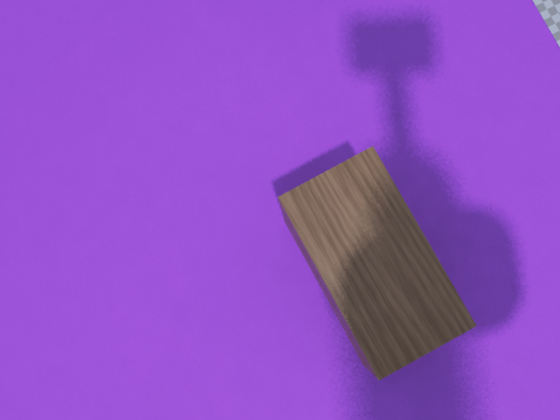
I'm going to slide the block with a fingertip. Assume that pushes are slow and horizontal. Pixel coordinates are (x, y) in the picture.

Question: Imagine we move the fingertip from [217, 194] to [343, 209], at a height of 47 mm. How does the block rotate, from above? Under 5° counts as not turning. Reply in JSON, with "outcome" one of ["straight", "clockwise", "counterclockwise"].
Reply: {"outcome": "clockwise"}
